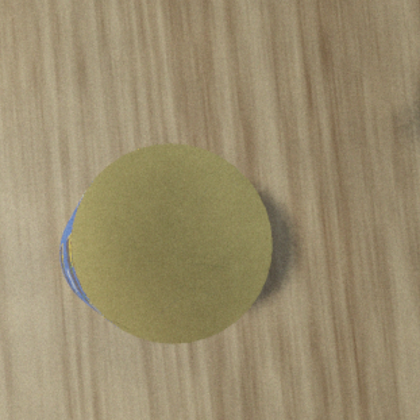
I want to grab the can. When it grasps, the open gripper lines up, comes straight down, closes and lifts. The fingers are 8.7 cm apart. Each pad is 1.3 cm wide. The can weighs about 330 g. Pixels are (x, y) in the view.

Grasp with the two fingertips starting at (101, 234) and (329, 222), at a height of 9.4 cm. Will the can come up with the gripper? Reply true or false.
false
